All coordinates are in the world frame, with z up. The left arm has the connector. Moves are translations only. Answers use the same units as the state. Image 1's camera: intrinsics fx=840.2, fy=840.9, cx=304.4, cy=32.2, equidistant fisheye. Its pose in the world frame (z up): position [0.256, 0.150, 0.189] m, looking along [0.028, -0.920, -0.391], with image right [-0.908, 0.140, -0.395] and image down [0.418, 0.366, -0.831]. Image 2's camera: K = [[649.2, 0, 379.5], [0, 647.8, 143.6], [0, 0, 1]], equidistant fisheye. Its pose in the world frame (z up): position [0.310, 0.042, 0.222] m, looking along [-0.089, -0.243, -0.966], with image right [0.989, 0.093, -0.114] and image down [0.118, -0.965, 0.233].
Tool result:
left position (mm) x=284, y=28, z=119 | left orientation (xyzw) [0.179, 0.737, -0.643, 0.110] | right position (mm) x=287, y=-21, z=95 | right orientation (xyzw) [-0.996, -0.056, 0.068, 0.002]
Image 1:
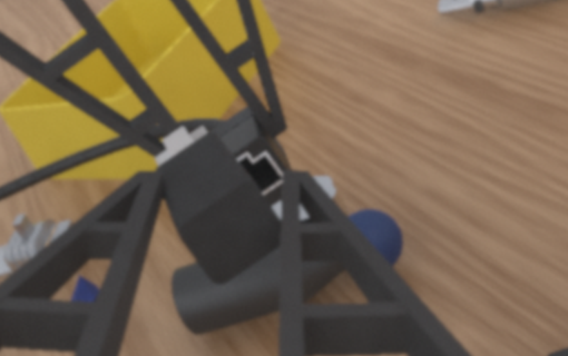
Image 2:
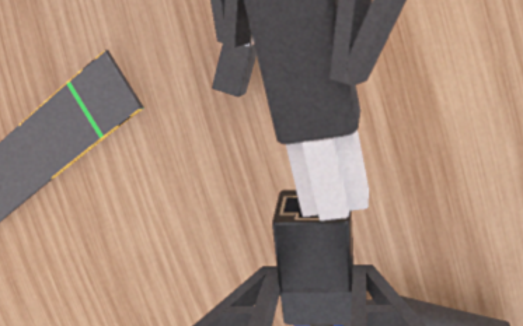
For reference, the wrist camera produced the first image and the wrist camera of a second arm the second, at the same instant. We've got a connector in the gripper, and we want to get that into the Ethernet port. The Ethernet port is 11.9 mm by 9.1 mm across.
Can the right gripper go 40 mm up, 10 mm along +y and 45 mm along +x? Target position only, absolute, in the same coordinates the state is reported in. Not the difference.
x=332, y=-11, z=135
